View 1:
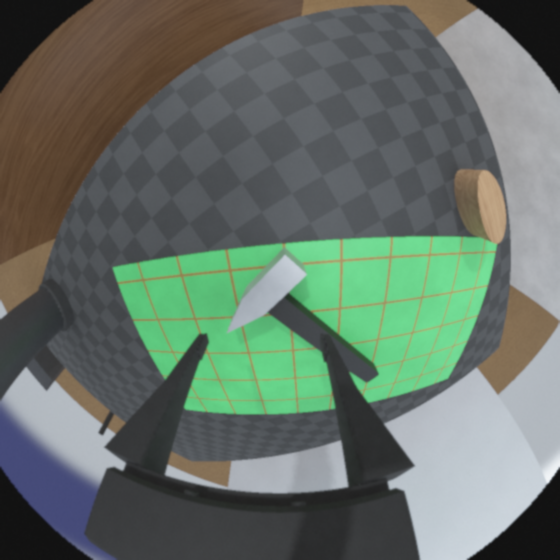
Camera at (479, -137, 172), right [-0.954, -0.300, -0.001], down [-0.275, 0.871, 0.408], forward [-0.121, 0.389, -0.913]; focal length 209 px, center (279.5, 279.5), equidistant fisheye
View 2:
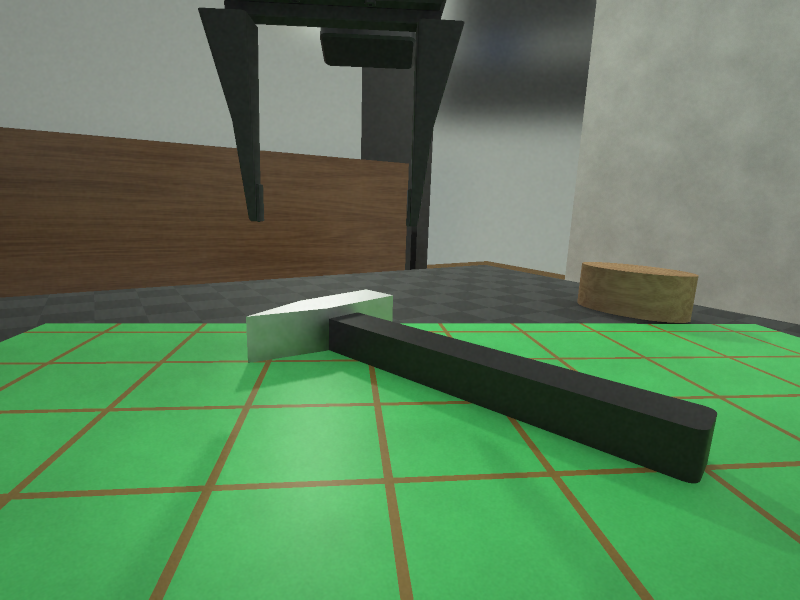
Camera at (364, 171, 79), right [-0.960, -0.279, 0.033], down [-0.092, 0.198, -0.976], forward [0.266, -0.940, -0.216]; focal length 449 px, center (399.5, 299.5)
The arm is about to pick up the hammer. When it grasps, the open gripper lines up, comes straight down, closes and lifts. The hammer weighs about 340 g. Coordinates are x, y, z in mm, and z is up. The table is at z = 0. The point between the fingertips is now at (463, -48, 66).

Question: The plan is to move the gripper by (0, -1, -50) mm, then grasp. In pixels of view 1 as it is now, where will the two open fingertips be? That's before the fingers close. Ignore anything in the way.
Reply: (224, 300) and (310, 300)

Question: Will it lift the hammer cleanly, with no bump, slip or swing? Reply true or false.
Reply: true
